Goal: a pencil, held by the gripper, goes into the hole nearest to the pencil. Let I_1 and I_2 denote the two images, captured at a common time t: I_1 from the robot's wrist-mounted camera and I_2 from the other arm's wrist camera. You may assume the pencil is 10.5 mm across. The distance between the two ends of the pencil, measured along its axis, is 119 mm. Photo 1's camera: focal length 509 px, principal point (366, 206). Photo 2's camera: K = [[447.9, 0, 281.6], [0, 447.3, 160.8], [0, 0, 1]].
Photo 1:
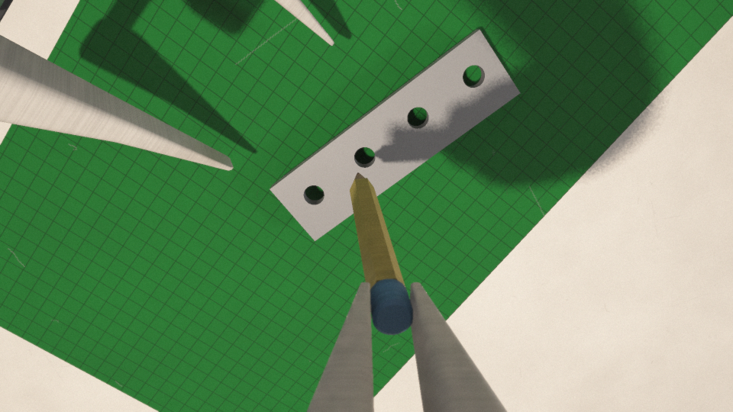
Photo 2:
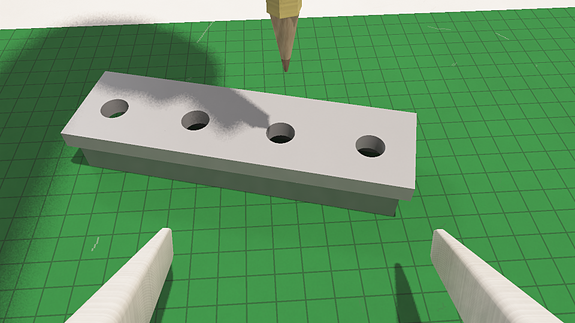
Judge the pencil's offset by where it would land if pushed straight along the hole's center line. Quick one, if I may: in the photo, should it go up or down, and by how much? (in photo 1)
Down, 0.6 mm

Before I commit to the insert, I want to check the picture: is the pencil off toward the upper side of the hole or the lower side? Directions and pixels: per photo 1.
It's off toward the upper side in the picture.

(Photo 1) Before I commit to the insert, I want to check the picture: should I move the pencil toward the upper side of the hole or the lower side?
Move it toward the lower side in the picture.

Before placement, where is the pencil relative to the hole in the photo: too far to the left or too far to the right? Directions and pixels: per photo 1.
It's too far to the left.

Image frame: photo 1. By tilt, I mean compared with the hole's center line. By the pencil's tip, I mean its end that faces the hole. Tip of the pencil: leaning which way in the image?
Left

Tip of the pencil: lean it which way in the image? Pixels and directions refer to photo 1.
Right

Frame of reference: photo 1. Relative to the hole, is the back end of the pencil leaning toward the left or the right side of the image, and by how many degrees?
Toward the right side, 3 degrees
